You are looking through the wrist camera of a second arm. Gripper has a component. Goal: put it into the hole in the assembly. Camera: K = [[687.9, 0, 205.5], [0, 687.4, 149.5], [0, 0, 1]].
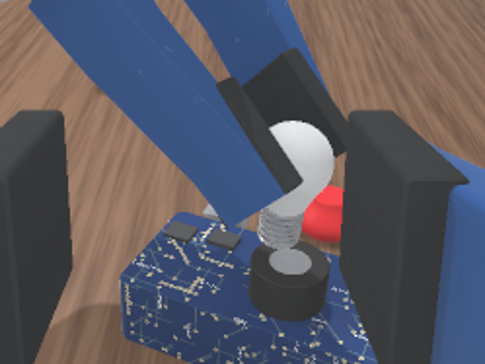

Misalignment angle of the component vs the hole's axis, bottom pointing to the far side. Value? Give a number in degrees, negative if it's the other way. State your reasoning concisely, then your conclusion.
If it were straight, the component would be seen about 54° from end-on
It's seen about 51° from end-on
Its top leans 54 - 51 = 3° to the near side, so its bottom points to the far side
=> 3
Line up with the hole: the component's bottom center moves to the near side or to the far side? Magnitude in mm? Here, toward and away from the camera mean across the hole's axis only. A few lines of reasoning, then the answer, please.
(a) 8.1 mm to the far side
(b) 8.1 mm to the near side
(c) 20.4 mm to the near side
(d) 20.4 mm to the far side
Bottom at [277, 236], hole at [290, 261]
Gap along the axis ≈ 14.6 mm
Pushed straight in, it lands at [274, 276]
Its miss has a component of 17.1 px to the near side
Scale that way ≈ 2.12 px/mm
Offset = 17.1 / 2.12 = 8.1 mm
=> a
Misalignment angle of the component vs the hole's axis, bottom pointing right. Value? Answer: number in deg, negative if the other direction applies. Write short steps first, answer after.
Bottom at [277, 236]
30 mm back along its center line: [295, 147]
If it were straight, that would be at [286, 143]
The difference has a component of 9.7 px right
At about 3.87 px/mm, that's 9.7 / 3.87 = 2.5 mm
Its top leans asin(2.5 / 30) = 5° that way, so its bottom points left
=> -5
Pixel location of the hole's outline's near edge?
[289, 274]
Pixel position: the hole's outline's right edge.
[311, 263]
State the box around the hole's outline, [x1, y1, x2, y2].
[269, 248, 311, 274]
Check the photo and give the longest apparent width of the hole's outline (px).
42 px
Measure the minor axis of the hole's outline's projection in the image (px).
26 px
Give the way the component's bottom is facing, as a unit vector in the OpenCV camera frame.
[-0.10, 0.84, 0.54]
